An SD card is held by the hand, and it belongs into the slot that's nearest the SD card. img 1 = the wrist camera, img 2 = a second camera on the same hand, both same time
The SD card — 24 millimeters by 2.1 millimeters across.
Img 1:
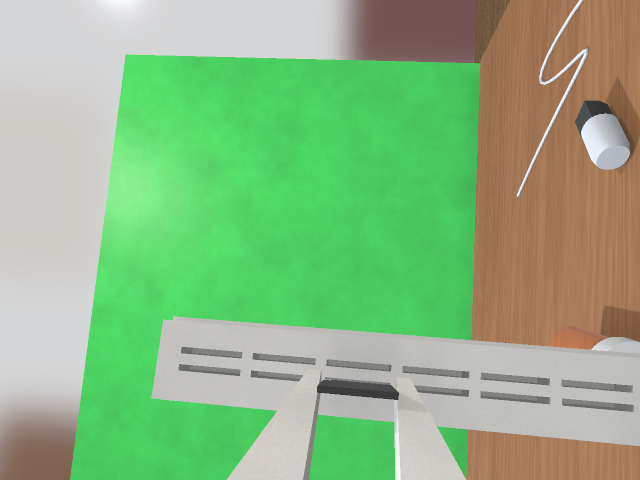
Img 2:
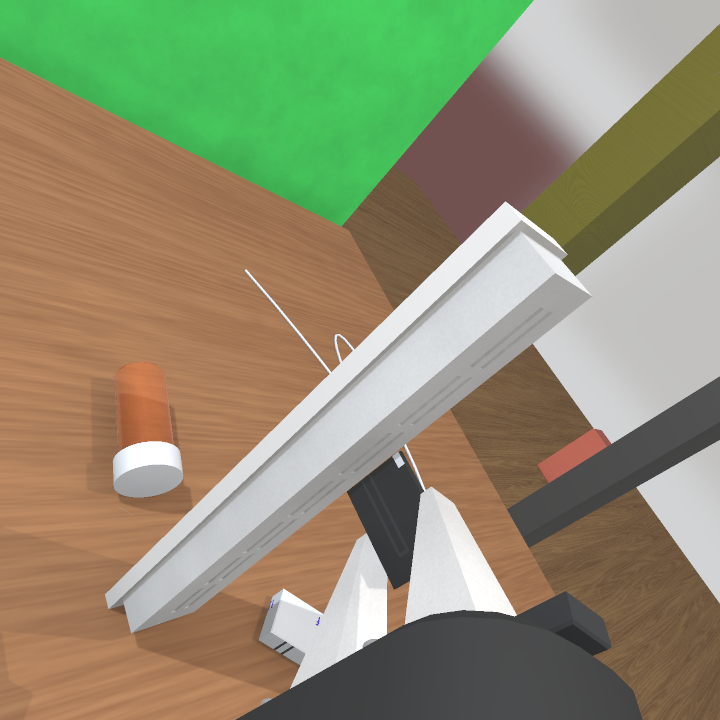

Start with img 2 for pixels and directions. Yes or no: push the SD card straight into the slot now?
Yes. It's lined up and straight, so push it straight in.
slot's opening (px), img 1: [357, 383]
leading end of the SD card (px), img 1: [357, 385]
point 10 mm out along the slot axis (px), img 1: [357, 385]
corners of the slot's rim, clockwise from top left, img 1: [325, 377], [390, 383], [390, 389], [324, 383]
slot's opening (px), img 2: [364, 454]
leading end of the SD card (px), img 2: [373, 471]
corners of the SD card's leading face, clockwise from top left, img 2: [346, 491], [397, 451], [401, 450], [350, 490]
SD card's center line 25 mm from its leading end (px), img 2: [412, 548]
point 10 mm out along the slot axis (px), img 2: [379, 482]
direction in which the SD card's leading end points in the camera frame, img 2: [-0.44, -0.79, 0.42]
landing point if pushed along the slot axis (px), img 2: [364, 454]
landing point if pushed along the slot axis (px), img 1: [357, 383]
